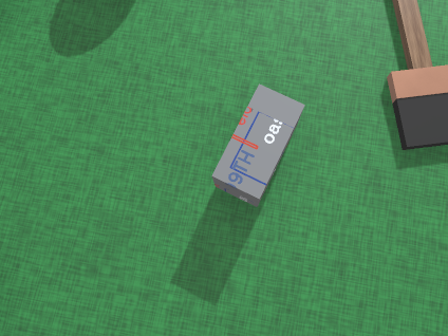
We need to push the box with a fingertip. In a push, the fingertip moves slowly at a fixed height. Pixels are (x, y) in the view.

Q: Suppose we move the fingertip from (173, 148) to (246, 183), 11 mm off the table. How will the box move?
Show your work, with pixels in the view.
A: In the view, it goes mostly right.
The center of mass is at (258, 147). Projected to the push's height, it's at (257, 152).
The push's line passes below the center of mass.
Pushing right, below the center of mass, turns it counterclockwise.
Answer: It slides, and turns counterclockwise by about 35° (seen from above).
